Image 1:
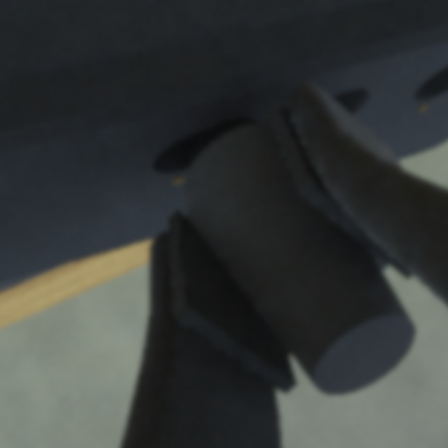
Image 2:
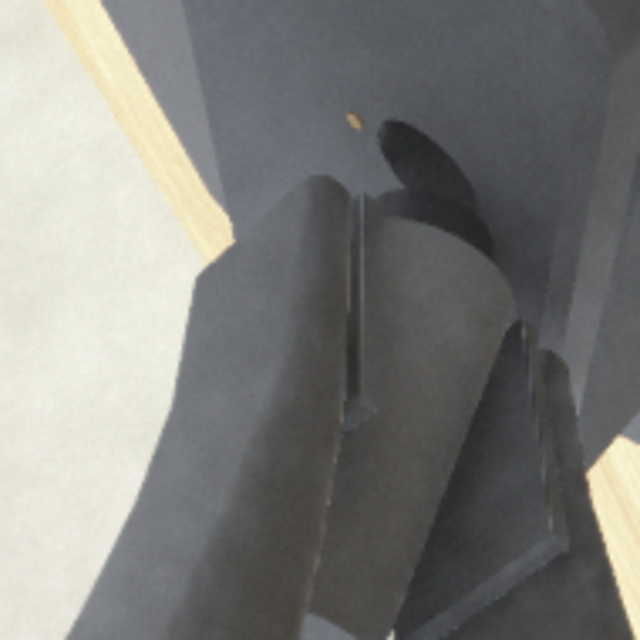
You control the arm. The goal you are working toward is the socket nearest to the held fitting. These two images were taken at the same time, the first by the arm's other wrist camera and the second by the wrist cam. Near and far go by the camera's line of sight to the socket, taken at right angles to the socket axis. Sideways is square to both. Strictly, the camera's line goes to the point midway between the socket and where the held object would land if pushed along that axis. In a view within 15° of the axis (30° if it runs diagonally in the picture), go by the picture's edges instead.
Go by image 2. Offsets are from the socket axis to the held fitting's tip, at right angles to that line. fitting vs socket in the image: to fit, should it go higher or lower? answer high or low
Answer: high
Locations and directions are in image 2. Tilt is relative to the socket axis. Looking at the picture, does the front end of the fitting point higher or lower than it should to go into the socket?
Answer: higher
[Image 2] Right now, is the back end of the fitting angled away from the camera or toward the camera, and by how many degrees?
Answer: Toward the camera, 17 degrees
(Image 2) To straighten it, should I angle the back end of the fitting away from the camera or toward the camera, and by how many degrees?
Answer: Away from the camera, 17 degrees
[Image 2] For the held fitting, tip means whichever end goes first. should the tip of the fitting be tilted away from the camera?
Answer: no
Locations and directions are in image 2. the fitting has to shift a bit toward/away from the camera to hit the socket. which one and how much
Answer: toward, 2 mm
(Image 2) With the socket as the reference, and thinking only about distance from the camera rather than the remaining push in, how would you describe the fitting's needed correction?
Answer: Closer to the camera
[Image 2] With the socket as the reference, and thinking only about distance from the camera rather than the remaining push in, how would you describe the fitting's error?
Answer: Further from the camera than the target
